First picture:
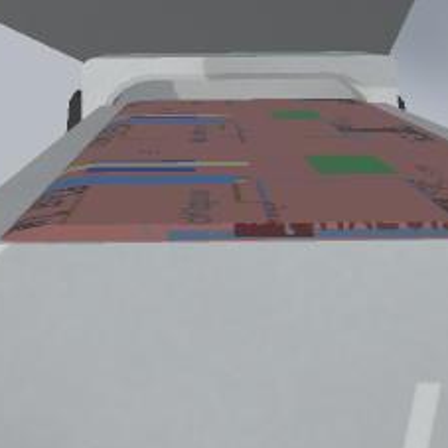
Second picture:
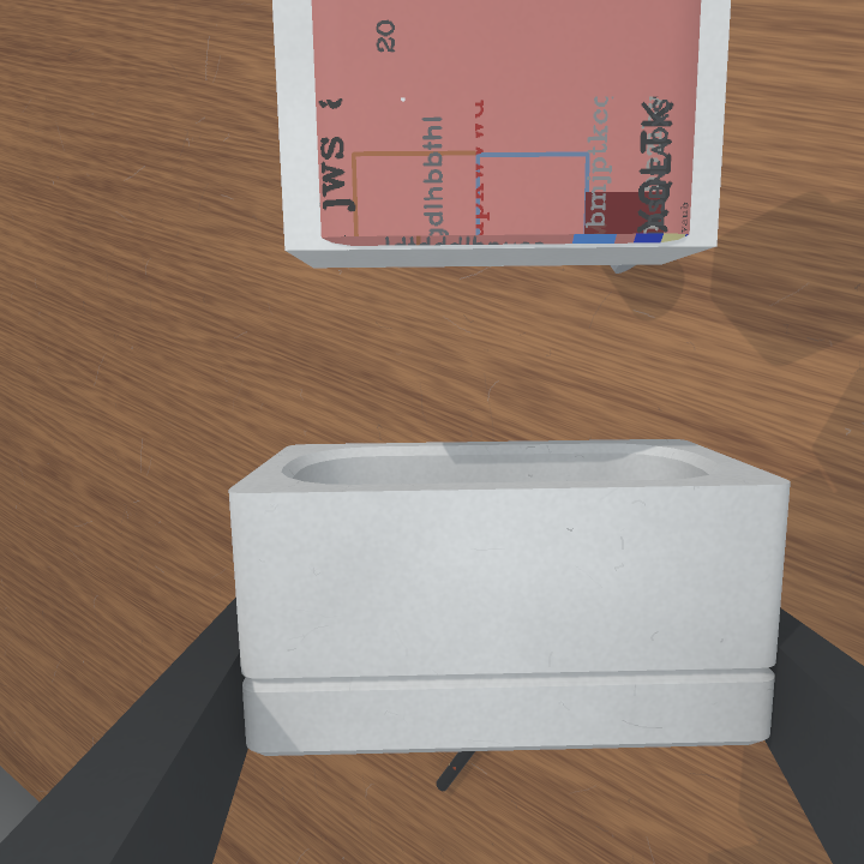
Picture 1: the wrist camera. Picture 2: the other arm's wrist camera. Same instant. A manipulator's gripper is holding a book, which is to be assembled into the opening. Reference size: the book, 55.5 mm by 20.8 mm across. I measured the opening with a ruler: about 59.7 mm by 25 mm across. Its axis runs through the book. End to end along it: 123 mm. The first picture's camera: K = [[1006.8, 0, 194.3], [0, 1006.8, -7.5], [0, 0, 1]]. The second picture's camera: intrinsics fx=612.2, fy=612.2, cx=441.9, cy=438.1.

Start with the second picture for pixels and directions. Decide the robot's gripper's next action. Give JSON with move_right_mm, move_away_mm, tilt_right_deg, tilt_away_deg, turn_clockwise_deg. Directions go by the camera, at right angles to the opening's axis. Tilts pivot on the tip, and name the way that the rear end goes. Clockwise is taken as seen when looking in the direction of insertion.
{"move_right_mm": 0.0, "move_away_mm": 0.0, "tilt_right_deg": 0, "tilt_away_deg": 0, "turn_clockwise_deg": 0}
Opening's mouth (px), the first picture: (240, 136)
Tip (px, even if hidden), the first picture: (246, 153)
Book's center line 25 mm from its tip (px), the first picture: (253, 172)
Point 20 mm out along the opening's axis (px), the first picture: (244, 147)
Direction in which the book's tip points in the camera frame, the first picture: [0.00, 0.03, 1.00]
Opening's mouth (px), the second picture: (497, 460)
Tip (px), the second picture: (498, 258)
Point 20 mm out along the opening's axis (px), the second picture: (498, 324)
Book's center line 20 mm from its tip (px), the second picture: (498, 106)
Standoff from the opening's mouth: 29.2 mm
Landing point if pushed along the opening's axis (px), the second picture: (497, 460)
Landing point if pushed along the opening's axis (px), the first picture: (240, 136)

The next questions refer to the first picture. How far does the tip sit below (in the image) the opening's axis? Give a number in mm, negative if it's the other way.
0.0
